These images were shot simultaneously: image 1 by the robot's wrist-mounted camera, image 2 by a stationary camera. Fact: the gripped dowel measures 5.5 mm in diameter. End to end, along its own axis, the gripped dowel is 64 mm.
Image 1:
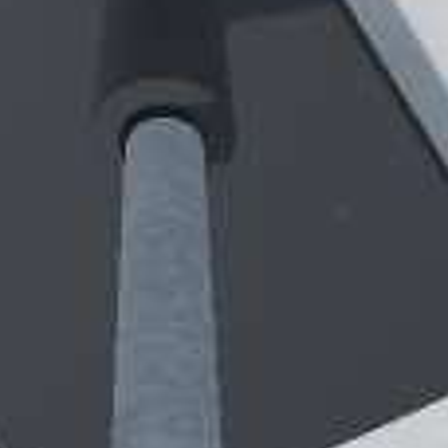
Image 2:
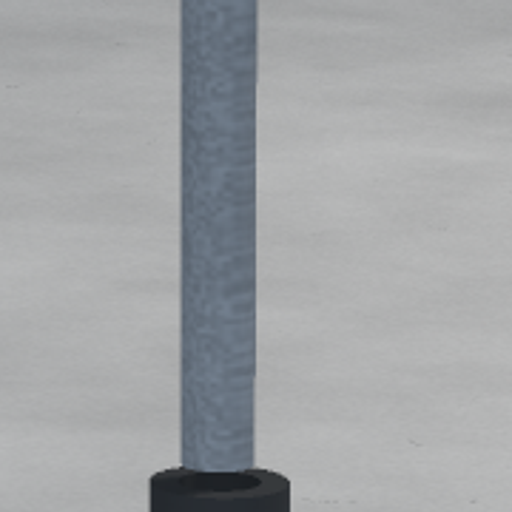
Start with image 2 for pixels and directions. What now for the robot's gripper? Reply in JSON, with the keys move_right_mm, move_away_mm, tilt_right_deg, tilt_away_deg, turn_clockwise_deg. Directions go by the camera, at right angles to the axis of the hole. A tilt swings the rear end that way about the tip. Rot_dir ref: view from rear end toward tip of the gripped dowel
{"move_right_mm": 0.1, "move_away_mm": 0.0, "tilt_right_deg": 0, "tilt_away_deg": 0, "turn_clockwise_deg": 0}
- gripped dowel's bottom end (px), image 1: [164, 150]
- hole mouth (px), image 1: [162, 140]
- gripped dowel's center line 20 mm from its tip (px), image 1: [165, 313]
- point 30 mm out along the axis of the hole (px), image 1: [160, 404]
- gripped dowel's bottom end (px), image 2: [217, 463]
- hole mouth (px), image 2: [219, 481]
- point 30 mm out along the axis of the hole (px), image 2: [222, 80]
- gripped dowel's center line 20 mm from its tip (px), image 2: [218, 197]
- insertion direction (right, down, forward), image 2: [-0.05, 0.95, 0.31]
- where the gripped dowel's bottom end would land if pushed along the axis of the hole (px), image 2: [217, 481]
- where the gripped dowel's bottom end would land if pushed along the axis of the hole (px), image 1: [164, 140]
